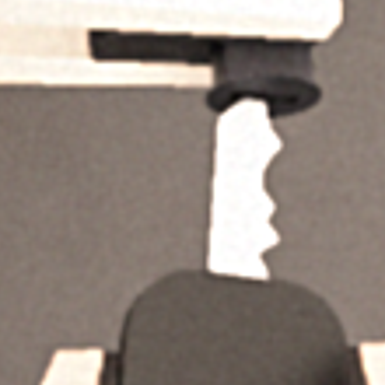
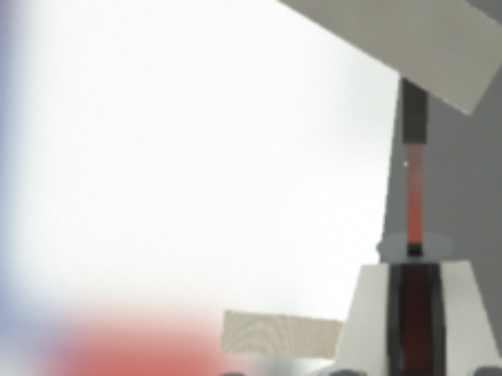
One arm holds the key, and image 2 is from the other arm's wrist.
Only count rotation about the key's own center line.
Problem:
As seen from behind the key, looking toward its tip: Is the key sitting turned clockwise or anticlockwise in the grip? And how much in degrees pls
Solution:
clockwise, 17 degrees
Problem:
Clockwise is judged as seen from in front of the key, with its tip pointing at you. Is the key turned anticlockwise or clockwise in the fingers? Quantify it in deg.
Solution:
anticlockwise, 17 degrees
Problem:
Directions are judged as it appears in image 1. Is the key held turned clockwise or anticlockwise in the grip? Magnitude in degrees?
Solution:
clockwise, 17 degrees
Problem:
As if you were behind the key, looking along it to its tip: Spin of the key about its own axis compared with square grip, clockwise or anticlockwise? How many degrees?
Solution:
clockwise, 17 degrees
